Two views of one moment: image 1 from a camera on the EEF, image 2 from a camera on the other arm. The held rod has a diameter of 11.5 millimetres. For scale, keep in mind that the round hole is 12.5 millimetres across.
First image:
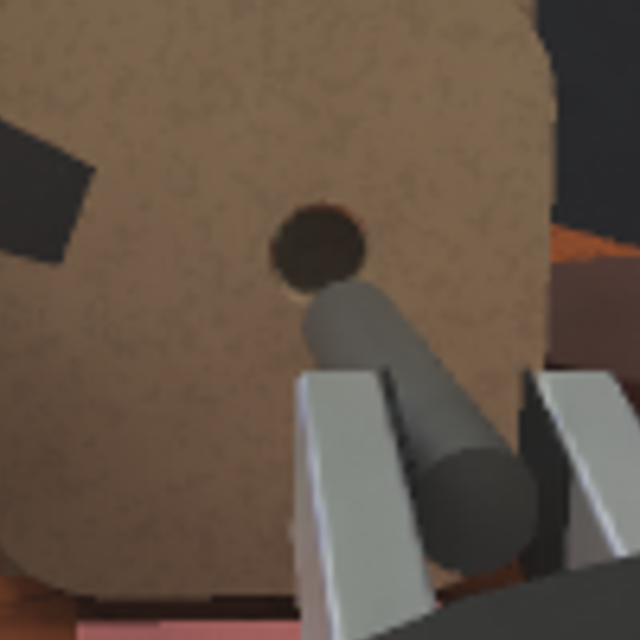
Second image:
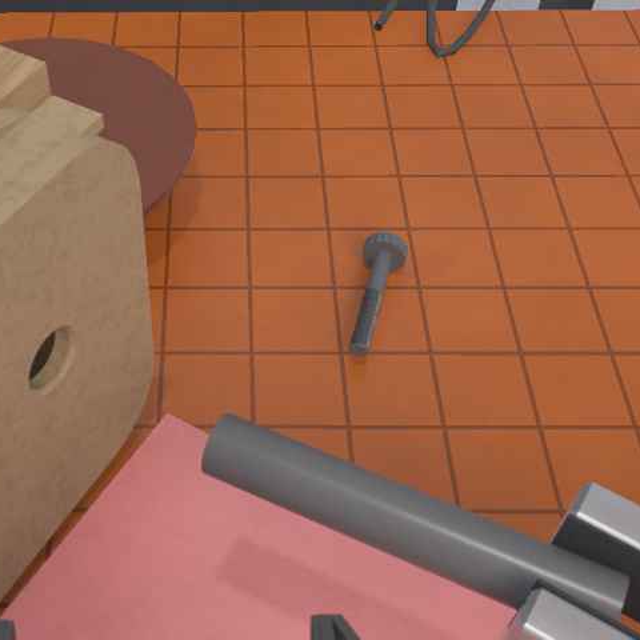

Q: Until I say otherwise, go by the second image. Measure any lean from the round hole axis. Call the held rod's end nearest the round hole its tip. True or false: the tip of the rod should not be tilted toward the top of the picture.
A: False

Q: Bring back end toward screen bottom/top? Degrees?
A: Toward screen bottom, 4°

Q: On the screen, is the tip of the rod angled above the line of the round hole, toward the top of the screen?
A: No
